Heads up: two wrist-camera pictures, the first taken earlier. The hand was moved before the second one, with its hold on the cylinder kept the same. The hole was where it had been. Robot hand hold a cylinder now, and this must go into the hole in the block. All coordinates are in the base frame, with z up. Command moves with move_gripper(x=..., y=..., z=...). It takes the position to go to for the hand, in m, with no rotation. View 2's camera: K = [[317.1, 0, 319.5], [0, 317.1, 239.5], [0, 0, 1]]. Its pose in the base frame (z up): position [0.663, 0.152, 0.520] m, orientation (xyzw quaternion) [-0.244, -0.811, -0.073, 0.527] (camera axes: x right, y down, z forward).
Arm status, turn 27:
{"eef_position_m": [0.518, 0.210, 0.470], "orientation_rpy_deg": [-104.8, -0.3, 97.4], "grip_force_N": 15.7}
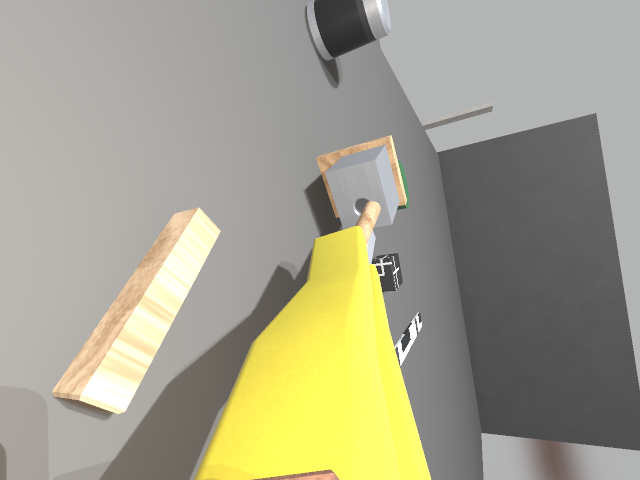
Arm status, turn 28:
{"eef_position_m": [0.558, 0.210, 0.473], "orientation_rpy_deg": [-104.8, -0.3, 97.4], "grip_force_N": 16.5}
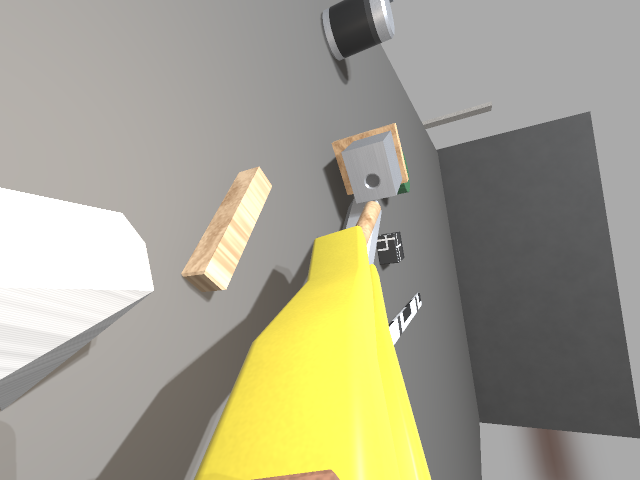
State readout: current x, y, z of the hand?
[0.558, 0.210, 0.473]

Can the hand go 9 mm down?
move_gripper(x=0.558, y=0.210, z=0.464)

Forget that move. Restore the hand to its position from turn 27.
move_gripper(x=0.518, y=0.210, z=0.470)
